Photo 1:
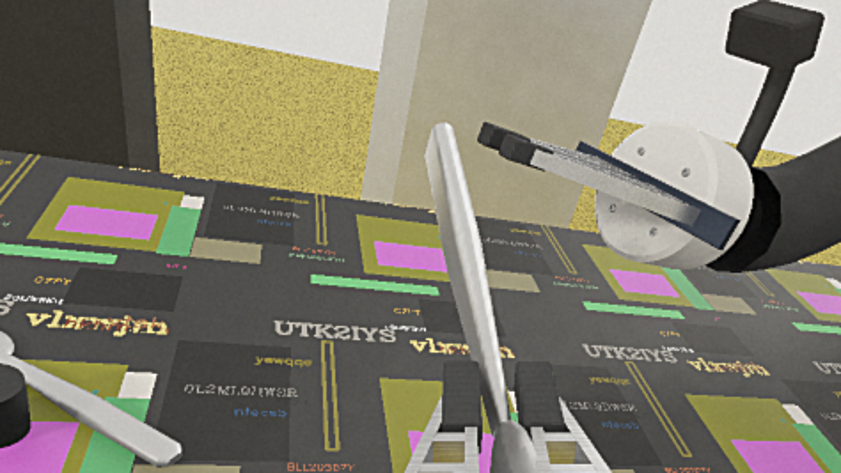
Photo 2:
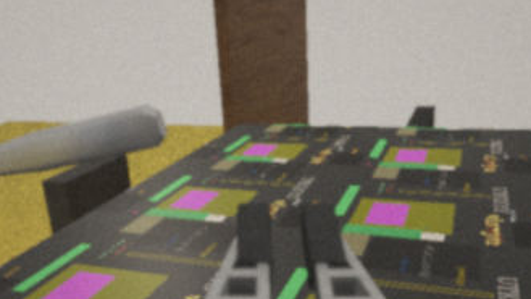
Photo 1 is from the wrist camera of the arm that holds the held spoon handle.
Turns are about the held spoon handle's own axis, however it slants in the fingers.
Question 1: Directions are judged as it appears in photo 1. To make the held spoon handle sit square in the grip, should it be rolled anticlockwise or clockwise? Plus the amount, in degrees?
15° anticlockwise

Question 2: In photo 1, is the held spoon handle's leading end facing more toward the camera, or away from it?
Away

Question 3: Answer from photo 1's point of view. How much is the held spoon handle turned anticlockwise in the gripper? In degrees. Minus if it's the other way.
-15

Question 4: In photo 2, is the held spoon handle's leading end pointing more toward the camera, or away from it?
Toward
